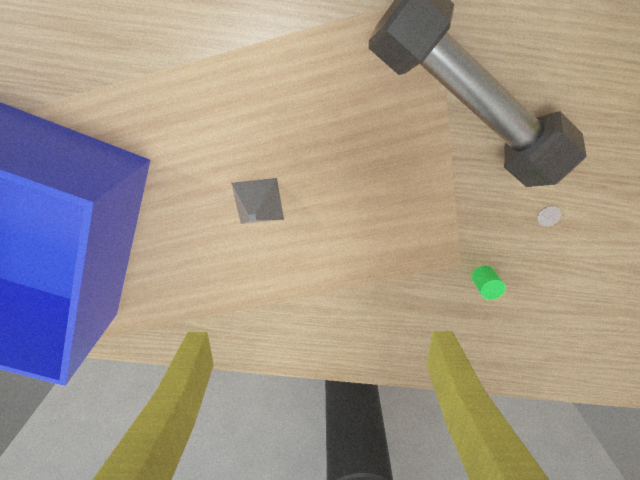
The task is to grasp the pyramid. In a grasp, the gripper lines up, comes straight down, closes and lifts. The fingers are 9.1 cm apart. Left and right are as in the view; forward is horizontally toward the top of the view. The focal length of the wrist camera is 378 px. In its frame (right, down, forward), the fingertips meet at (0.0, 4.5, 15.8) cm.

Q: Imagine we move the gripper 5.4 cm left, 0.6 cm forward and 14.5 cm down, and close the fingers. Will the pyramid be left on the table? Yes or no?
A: Yes
